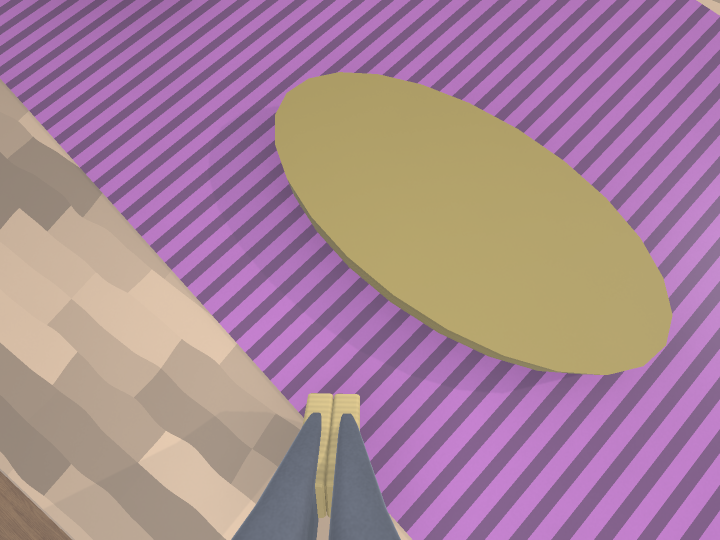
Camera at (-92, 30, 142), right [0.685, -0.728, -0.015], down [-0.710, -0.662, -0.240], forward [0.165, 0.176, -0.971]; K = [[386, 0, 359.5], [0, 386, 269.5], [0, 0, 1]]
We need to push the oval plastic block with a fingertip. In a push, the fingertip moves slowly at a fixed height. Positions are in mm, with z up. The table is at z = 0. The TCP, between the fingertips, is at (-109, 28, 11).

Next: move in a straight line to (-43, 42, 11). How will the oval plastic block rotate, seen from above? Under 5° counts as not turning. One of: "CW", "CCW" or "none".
none

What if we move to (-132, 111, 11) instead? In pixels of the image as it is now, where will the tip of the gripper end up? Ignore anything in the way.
(118, 288)

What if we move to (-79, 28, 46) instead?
(407, 331)

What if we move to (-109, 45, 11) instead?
(298, 372)
